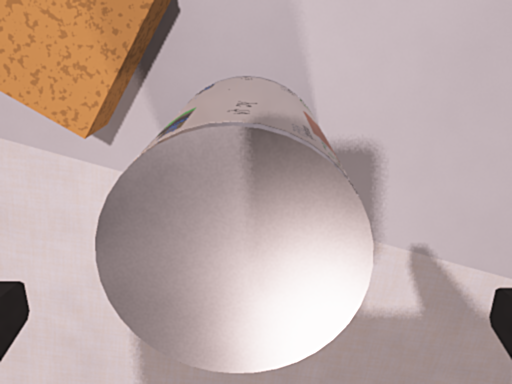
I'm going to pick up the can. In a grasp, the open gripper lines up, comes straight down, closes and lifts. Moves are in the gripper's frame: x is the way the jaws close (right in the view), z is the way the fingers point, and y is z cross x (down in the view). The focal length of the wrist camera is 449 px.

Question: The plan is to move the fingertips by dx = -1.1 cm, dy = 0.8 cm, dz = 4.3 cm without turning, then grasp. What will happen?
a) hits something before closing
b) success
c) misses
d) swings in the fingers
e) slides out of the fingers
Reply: b

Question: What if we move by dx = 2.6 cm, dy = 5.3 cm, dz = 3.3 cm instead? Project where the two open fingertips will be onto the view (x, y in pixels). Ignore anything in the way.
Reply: [176, 376] and [490, 381]

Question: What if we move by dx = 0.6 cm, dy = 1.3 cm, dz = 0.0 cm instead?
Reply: [61, 344] and [507, 350]

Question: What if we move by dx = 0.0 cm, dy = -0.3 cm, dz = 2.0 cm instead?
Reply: [60, 245] and [459, 250]
